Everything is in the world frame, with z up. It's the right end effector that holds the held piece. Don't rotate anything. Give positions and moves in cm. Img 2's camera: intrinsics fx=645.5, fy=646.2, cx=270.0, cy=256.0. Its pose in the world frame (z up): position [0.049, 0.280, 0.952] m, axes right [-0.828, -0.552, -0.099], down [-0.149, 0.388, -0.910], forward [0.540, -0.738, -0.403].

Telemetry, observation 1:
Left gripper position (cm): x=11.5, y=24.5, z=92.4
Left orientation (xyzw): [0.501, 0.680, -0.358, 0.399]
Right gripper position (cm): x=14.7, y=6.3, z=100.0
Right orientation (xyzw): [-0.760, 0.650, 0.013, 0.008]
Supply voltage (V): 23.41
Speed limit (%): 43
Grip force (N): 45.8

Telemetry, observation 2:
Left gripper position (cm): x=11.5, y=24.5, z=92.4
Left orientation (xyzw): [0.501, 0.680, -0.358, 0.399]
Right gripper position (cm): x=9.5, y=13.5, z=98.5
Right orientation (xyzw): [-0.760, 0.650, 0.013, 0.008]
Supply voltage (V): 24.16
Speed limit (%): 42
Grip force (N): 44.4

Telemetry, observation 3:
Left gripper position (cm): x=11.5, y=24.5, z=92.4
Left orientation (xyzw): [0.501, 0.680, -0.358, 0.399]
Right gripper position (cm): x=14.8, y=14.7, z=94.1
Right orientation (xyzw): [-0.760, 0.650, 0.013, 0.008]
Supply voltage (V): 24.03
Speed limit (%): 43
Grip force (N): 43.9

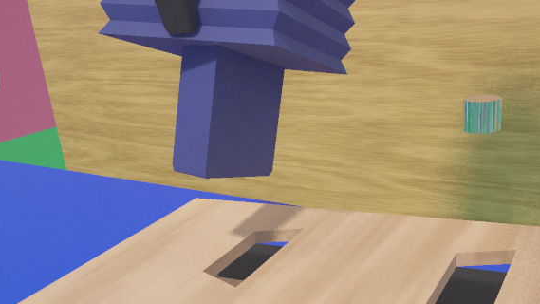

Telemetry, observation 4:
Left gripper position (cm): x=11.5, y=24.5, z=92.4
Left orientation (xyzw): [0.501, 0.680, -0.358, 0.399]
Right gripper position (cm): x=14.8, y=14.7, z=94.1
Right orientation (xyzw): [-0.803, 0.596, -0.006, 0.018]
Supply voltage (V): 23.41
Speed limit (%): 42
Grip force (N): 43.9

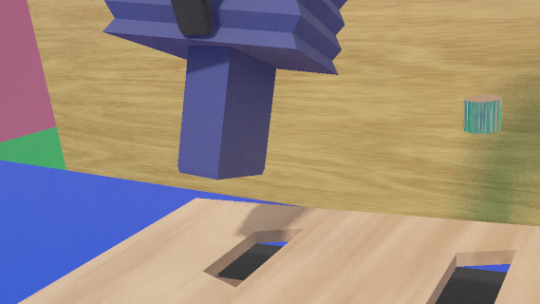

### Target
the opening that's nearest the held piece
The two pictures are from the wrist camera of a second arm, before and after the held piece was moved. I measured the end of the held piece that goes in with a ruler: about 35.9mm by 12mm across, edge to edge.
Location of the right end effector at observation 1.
x=14.7, y=6.3, z=100.0
